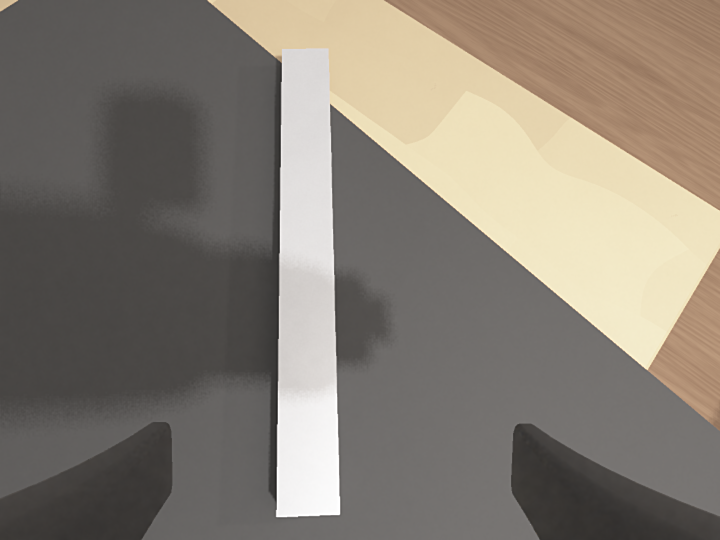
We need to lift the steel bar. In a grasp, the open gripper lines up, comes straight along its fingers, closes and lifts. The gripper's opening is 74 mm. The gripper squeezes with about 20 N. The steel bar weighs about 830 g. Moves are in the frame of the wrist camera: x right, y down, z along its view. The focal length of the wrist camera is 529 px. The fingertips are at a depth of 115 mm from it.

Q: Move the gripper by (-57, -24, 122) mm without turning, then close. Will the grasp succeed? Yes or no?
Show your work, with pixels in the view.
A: Open fingertips: (141, 306) and (307, 308)
Their height above the table: 11 mm
Way in: a finger hits the steel bar at (307, 328).
Answer: No
